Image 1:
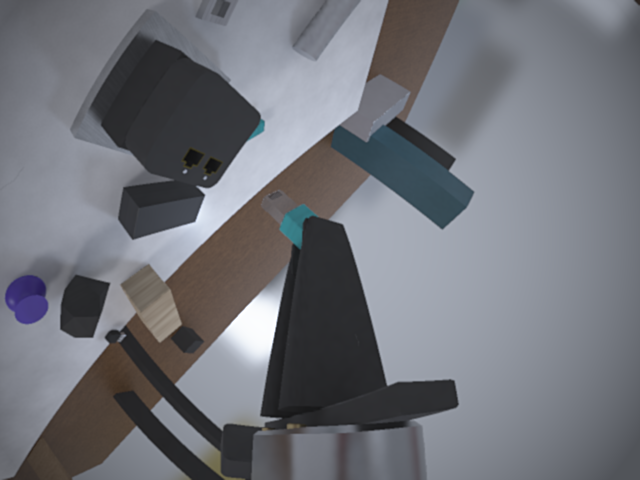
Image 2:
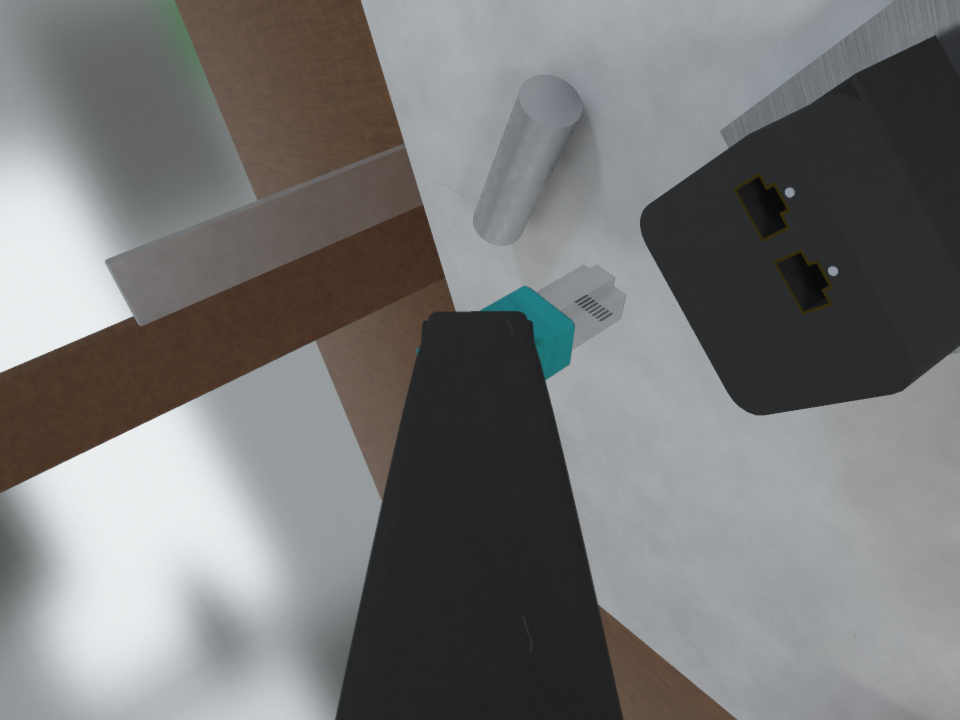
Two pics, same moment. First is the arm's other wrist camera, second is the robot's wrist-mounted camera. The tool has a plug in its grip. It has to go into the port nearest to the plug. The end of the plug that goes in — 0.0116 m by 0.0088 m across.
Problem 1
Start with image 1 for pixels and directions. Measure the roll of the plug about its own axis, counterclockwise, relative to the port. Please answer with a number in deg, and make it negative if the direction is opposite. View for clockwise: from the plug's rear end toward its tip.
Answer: 36

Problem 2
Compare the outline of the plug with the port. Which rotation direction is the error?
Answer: Counterclockwise

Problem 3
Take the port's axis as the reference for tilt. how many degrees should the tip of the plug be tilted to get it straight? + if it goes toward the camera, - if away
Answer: +2°

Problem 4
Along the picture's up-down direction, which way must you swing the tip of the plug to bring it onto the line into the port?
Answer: Downward
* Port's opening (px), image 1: (213, 165)
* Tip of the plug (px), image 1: (270, 197)
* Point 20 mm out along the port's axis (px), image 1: (235, 184)
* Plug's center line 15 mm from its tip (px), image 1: (291, 216)
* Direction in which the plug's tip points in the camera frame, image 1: [-0.73, -0.65, 0.21]
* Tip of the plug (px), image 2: (603, 291)
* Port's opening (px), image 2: (761, 208)
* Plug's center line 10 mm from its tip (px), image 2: (567, 312)
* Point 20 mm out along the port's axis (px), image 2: (696, 243)
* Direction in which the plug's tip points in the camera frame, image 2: [0.78, -0.47, 0.43]
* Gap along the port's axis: 41 mm
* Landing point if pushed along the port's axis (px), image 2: (741, 215)
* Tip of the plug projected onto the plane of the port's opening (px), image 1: (219, 156)

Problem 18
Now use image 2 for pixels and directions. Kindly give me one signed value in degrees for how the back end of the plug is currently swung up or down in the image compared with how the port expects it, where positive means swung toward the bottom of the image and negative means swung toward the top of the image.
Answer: +2°

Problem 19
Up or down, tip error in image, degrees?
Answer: Up 2°
